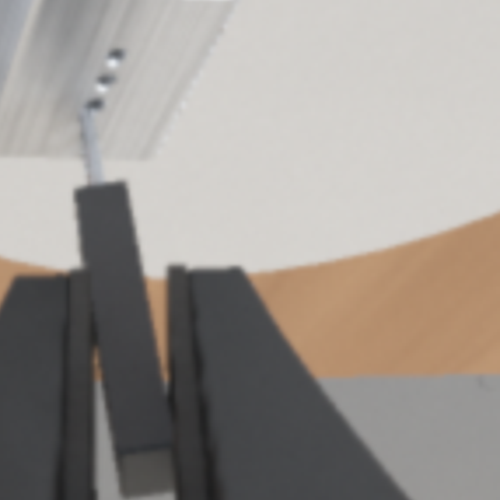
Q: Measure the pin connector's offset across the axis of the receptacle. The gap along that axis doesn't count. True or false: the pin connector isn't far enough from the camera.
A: False

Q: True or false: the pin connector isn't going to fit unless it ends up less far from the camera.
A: True

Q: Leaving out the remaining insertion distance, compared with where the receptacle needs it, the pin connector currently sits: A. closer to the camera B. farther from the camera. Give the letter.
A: B

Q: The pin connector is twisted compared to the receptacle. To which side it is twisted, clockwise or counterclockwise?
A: Counterclockwise

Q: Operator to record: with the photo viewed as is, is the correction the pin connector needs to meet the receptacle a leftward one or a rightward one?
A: Rightward
